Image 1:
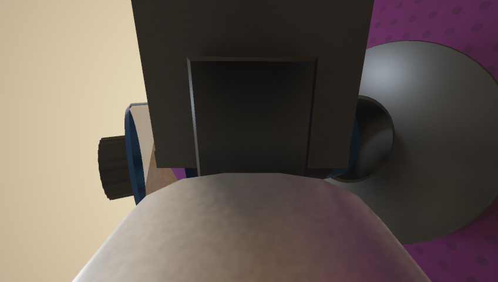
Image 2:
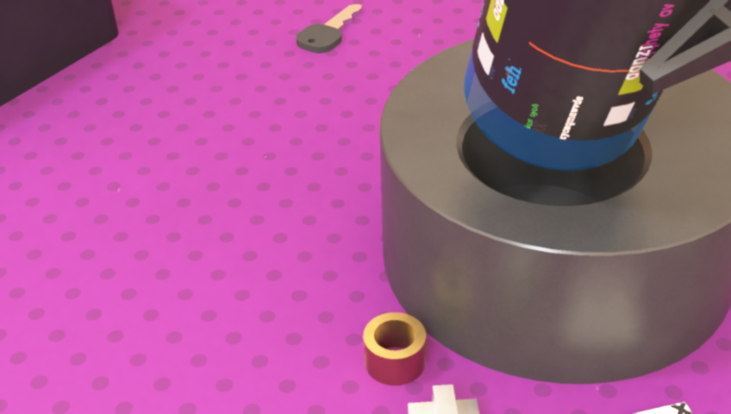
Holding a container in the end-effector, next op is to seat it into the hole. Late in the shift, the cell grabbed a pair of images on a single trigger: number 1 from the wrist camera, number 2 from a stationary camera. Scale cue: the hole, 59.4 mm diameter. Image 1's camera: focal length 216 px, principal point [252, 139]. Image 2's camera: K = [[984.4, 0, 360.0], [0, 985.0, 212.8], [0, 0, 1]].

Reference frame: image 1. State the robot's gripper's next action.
Tilt the container's rear end 17.2° toward the top of the picture and 8.9° toward the viewer, pivoting on its leading end. Move the container 2.7 mm toward the viewer. Then slide it straight in.

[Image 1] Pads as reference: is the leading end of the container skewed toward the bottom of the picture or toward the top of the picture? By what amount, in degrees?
0.0°
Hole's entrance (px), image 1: [346, 138]
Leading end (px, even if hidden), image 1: [326, 133]
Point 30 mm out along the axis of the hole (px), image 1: [319, 132]
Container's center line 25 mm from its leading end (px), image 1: [295, 138]
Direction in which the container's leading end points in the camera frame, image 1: [0.92, -0.14, 0.38]
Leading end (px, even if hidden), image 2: [553, 97]
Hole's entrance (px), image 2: [552, 144]
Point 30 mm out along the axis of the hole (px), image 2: [561, 65]
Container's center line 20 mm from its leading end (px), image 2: [569, 56]
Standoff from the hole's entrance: 19.5 mm
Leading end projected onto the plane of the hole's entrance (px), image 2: [548, 147]
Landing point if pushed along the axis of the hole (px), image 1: [343, 137]

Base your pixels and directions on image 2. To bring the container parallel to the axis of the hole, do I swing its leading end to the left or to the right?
Right

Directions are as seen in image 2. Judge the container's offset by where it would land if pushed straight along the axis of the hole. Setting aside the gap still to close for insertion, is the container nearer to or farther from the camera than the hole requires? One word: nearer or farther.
nearer

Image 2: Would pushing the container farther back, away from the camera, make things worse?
No
